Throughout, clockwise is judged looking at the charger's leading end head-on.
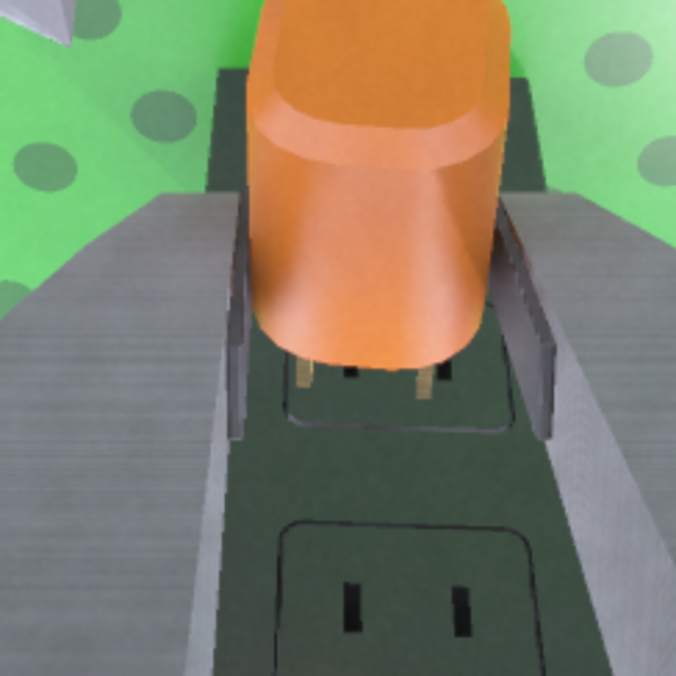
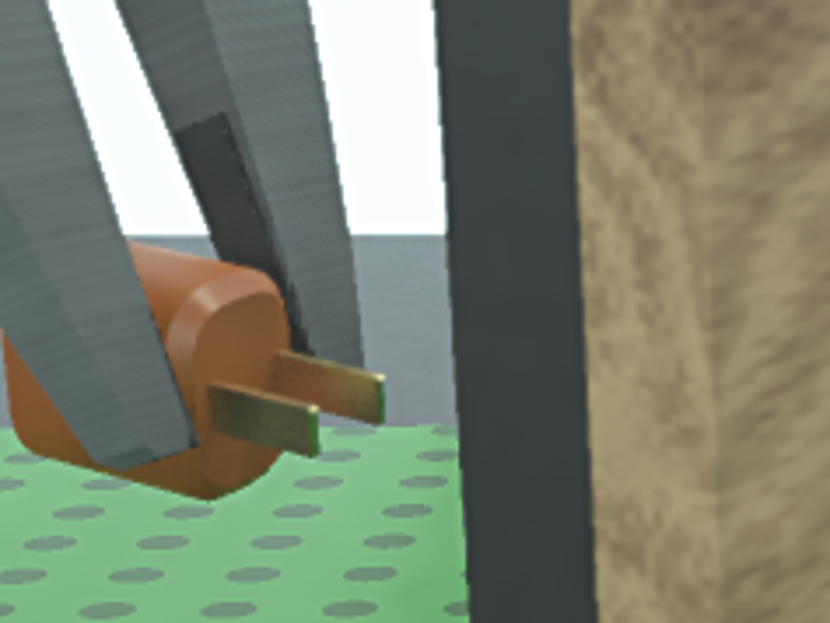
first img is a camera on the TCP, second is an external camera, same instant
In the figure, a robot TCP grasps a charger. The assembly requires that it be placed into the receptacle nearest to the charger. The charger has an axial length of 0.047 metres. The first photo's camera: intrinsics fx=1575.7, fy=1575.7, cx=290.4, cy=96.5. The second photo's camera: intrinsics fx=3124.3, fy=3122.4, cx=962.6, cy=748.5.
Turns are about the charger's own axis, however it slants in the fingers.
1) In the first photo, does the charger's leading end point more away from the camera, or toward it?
away

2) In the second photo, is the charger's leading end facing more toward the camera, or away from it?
toward

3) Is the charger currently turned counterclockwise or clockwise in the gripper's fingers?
counterclockwise

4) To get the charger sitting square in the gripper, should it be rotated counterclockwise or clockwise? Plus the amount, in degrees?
7° clockwise
